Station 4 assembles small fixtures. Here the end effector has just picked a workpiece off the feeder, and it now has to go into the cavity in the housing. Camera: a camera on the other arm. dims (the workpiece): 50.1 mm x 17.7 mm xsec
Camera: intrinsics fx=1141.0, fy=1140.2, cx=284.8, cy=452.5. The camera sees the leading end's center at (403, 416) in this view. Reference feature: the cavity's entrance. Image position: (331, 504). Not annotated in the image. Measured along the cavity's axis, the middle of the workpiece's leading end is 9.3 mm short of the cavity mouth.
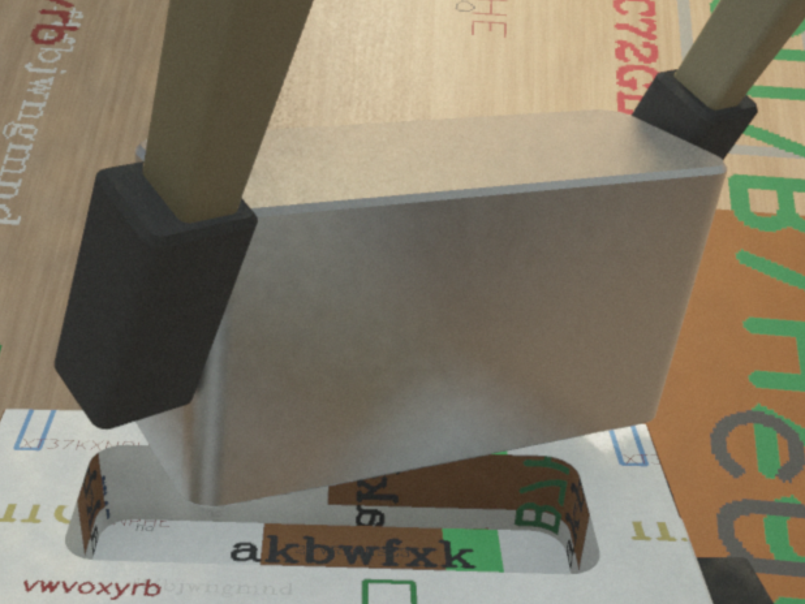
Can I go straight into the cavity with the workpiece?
No. Tilt the workpiece's tail end 4° to the left and 4° toward the viewer, pivoting on its leading end. Turn it 27° clockwise, as seen from its tail end. Shift the workpiece 6.7 mm to the left and 2.4 mm toward the viewer. Then guide it straight in.
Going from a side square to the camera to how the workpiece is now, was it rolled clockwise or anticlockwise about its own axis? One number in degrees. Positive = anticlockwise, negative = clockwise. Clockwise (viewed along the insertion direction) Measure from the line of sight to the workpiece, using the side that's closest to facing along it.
+34
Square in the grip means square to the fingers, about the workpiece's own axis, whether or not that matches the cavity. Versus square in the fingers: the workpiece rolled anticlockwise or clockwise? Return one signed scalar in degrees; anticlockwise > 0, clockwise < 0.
-15
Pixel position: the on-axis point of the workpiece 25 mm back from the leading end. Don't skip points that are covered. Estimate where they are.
(442, 164)
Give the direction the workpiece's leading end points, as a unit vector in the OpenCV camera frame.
[-0.08, 0.84, 0.54]
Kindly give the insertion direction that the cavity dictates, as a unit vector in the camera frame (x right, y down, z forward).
[0.00, 0.81, 0.59]
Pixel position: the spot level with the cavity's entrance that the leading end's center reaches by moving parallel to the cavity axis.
(398, 493)
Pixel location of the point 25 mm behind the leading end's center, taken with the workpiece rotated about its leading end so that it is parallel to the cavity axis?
(420, 169)
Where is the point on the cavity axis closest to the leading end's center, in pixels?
(332, 428)
